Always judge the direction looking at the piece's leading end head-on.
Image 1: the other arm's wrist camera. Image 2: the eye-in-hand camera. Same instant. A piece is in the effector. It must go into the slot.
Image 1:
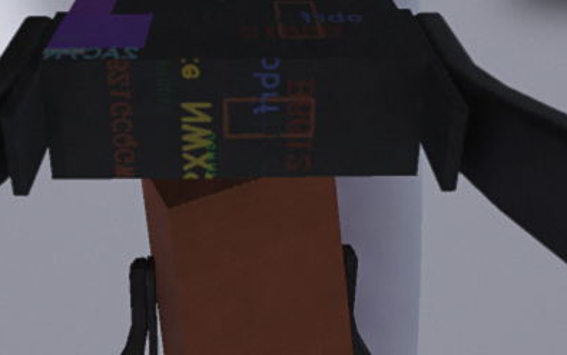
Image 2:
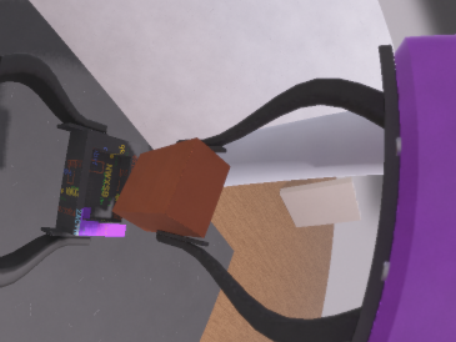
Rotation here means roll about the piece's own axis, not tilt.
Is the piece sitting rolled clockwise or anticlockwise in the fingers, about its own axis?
anticlockwise

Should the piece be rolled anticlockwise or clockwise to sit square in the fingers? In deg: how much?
clockwise, 18°

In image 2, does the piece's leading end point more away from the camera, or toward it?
away
